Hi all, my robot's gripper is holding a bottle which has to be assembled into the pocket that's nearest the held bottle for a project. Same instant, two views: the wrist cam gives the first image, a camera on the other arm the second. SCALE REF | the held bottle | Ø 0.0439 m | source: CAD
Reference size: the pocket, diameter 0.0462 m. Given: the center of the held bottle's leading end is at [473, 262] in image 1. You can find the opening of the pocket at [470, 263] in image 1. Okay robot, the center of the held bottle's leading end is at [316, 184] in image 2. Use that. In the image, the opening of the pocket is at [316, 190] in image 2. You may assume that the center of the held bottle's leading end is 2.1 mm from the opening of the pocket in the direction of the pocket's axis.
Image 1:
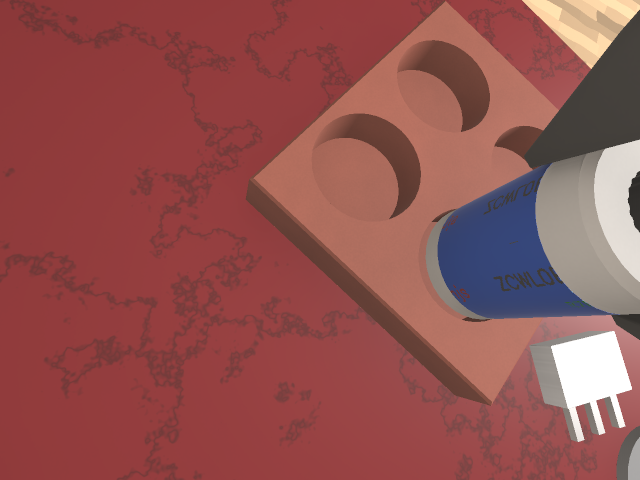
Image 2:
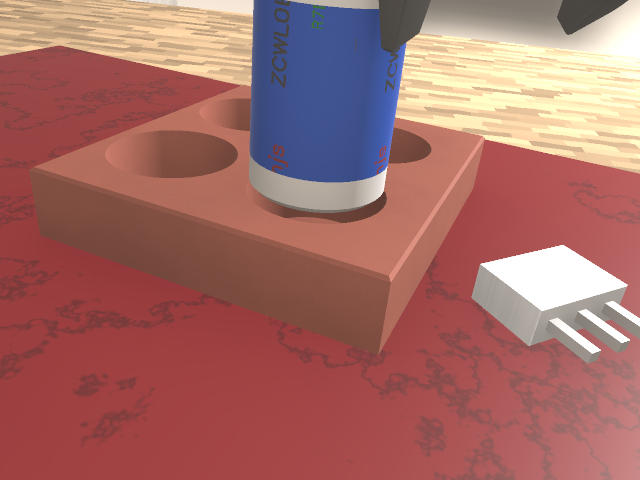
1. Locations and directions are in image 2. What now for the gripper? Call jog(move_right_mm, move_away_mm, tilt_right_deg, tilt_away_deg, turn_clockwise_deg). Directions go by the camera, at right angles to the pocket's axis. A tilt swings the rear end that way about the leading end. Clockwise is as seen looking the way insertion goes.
jog(0.2, 0.3, 0, 0, 0)
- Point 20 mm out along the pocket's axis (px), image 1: [504, 254]
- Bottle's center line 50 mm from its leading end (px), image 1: [582, 234]
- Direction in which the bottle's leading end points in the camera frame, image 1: [-0.24, 0.23, 0.94]
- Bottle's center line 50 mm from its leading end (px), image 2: [330, 24]
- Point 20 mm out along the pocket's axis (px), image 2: [322, 132]
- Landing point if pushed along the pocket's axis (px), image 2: [315, 190]
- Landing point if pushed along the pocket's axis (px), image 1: [470, 263]
